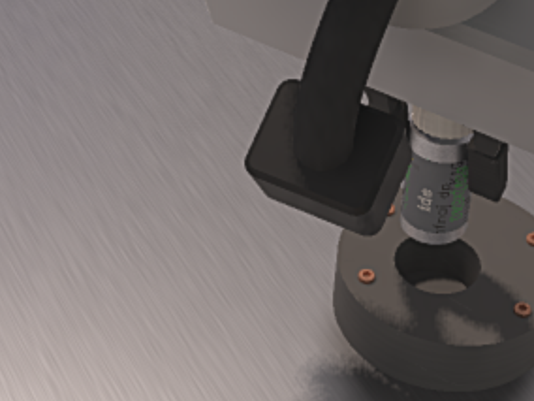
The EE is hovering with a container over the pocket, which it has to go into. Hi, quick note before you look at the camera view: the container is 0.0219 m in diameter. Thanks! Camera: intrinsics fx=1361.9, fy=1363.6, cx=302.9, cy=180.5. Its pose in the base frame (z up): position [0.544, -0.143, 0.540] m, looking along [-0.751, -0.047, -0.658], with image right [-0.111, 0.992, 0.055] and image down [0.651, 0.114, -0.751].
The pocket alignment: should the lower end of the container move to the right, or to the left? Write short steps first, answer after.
Bottom at (432, 226), pocket at (437, 262)
Gap along the axis ≈ 18.5 mm
Pushed straight in, it lands at (426, 266)
Its miss has a component of 10.3 px to the left
Scale that way ≈ 2.99 px/mm
Offset = 10.3 / 2.99 = 3.4 mm
Answer: Right
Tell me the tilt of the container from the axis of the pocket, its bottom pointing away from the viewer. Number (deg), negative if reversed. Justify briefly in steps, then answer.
If it were straight, the container would be seen about 48° from end-on
It's seen about 49° from end-on
Its top leans 49 - 48 = 1° away from the viewer, so its bottom points toward the viewer
Answer: -1
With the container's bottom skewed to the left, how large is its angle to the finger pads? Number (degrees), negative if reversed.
-5
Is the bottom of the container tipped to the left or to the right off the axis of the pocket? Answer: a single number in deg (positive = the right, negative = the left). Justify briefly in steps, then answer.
Bottom at (432, 226)
30 mm back along its center line: (441, 154)
If it were straight, that would be at (444, 155)
The difference has a component of 3.0 px to the left
At about 3.22 px/mm, that's 3.0 / 3.22 = 0.9 mm
Its top leans asin(0.9 / 30) = 2° that way, so its bottom points to the right
Answer: 2
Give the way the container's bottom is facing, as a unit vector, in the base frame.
[0.03, 0.03, -1.00]
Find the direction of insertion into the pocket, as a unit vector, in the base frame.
[0.00, 0.00, -1.00]
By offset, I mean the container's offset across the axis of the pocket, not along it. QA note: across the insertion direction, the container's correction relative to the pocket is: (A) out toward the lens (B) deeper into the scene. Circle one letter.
B
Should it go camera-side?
No.
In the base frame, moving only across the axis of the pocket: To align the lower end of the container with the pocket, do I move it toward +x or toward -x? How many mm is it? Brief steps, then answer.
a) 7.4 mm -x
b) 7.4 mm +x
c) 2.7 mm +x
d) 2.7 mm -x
Move to the right ≈ 3.5 mm, along [0.07, 1.00, 0.00]
Move away from the viewer ≈ 2.9 mm, along [-1.00, 0.07, 0.00]
x: 3.5 × 0.07 + 2.9 × -1.0 = -2.7 mm
Answer: d
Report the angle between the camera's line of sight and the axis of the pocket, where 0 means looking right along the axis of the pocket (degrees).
46
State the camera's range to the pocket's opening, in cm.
46.2 cm
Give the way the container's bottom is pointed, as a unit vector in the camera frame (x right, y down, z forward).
[-0.03, 0.77, 0.64]
